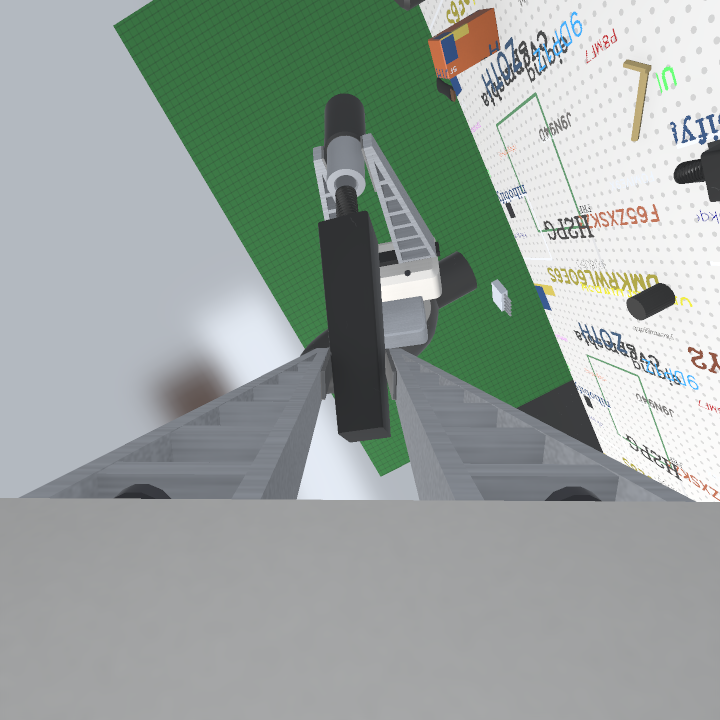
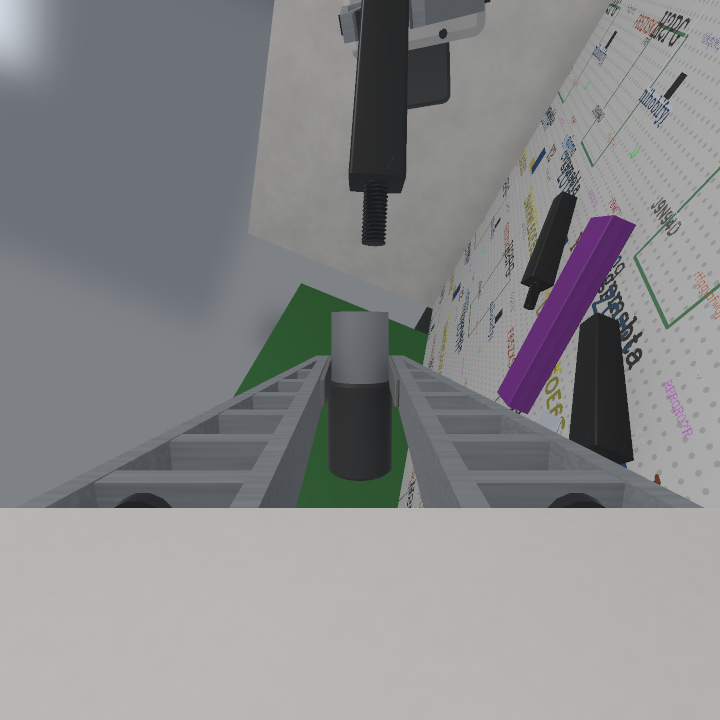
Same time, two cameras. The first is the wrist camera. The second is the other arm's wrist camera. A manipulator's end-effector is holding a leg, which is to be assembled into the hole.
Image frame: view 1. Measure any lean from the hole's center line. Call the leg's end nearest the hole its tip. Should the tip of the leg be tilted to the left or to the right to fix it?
The tip should be tilted to the right.

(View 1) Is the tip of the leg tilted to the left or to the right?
The tip is tilted to the left.

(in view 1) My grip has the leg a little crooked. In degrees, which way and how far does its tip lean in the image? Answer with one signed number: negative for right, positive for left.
3°

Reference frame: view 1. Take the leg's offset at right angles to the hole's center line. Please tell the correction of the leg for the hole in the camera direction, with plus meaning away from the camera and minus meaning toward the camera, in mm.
+21 mm

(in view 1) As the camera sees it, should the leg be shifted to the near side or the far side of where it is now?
the far side

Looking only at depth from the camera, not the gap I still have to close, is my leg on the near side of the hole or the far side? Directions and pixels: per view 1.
It's on the near side.
